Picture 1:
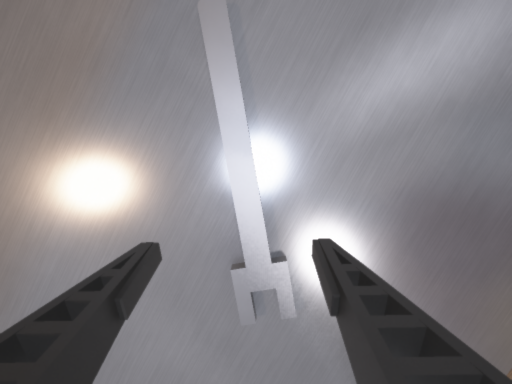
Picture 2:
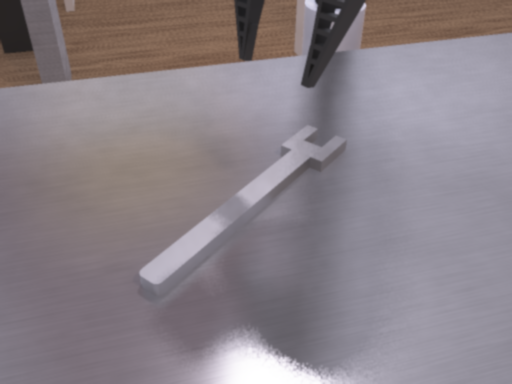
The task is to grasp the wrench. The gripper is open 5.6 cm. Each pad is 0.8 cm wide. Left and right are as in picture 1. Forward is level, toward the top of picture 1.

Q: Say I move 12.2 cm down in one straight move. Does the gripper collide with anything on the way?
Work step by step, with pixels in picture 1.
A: Path of the gripper's tip: (235, 249) to (249, 201)
Height above the table: 10.9 cm to -1.4 cm
After 10.9 cm, a finger hits the table at (287, 207).
Answer: Yes

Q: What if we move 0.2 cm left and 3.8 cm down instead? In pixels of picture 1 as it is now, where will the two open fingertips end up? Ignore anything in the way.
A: (185, 226) and (293, 223)

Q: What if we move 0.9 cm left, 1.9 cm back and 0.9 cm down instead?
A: (149, 288) and (283, 285)

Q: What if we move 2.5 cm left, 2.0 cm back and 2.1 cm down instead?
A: (126, 277) and (246, 274)

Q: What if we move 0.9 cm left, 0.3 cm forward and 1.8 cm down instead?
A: (156, 229) and (283, 226)

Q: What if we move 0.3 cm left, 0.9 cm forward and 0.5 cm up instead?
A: (146, 229) and (305, 225)

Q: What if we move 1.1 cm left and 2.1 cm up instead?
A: (97, 274) and (289, 270)
